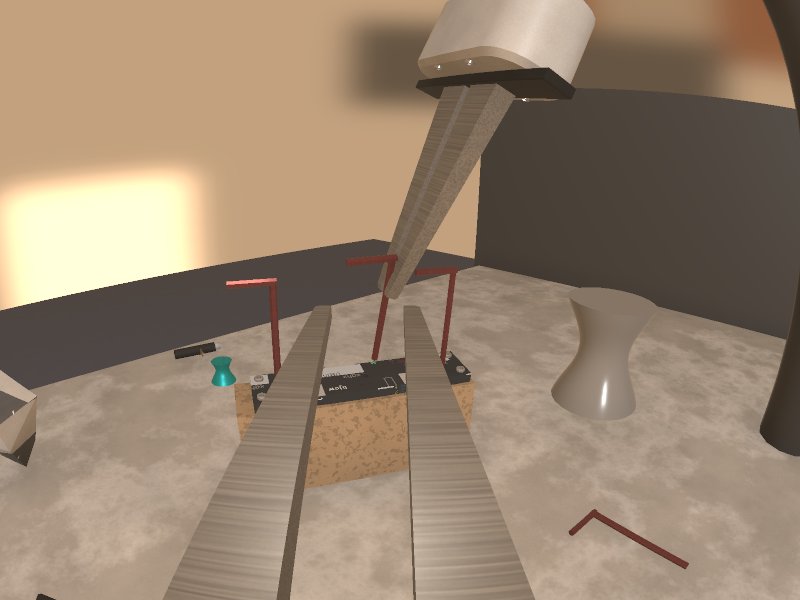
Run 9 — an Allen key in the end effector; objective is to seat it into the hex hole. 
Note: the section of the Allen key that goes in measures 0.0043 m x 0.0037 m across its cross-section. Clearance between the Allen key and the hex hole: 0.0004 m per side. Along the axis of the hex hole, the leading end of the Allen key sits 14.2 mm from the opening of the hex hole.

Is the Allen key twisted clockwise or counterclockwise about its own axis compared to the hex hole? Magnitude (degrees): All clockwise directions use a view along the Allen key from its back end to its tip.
Unclear from this view: somewhere between 34° clockwise and 30° counterclockwise. A closer look or another angle would help.

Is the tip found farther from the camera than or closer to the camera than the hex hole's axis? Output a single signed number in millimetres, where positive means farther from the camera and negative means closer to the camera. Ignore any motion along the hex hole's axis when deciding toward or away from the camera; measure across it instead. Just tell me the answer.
-3.2

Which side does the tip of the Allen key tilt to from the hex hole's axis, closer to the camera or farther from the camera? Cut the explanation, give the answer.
farther

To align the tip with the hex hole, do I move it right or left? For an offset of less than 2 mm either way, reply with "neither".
left

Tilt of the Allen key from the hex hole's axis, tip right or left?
left

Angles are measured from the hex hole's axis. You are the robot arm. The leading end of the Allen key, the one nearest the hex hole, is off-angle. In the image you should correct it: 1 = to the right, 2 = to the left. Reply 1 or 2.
1
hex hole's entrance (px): [364, 375]
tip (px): [374, 358]
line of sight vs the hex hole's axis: 57°
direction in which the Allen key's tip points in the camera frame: [-0.17, 0.81, 0.57]
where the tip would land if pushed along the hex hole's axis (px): [373, 378]
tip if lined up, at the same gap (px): [365, 355]
